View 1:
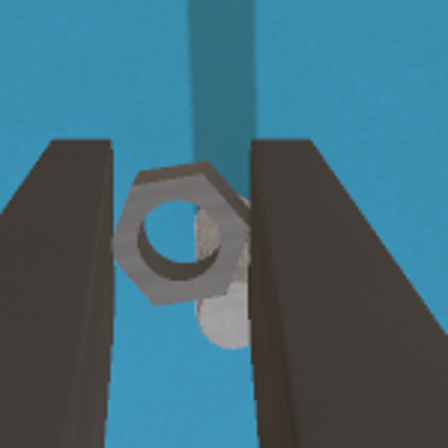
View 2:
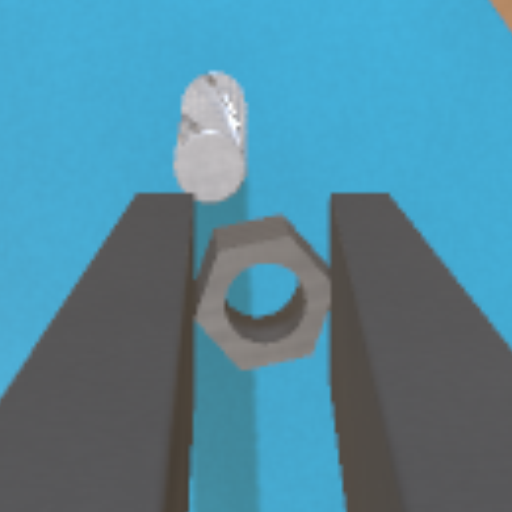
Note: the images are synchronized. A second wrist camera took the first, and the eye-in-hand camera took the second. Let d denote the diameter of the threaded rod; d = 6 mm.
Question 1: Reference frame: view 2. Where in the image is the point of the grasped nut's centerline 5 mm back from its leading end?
(265, 303)

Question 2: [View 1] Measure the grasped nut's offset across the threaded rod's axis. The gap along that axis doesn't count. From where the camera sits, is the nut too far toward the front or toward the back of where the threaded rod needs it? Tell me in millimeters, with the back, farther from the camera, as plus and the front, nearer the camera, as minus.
-8 mm

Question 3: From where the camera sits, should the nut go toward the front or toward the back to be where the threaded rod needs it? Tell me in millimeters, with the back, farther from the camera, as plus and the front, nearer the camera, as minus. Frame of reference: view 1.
+8 mm

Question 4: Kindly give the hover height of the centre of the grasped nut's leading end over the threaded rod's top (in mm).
2

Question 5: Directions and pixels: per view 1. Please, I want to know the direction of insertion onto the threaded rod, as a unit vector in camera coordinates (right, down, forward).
[0.00, -0.27, 0.96]

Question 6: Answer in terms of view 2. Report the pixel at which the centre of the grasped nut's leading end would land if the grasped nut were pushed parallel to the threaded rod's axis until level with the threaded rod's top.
(258, 270)

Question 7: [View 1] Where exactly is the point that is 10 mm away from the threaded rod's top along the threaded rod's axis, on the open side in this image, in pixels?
(236, 363)

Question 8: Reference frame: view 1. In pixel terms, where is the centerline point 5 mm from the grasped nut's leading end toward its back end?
(178, 240)

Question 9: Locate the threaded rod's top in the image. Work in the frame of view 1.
(233, 315)

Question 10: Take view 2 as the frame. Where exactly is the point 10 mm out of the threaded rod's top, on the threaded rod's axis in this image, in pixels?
(208, 202)

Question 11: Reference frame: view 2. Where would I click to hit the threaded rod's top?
(210, 167)

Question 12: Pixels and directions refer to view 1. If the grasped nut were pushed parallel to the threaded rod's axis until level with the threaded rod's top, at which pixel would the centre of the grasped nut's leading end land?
(184, 217)

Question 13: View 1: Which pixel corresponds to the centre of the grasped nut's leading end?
(184, 223)

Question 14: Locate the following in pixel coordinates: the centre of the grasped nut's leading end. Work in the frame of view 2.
(258, 277)

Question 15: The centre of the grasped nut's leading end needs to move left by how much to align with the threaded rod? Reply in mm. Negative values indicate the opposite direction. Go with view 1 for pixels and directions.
-4

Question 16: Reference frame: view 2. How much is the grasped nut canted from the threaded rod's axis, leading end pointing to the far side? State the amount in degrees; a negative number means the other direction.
-4
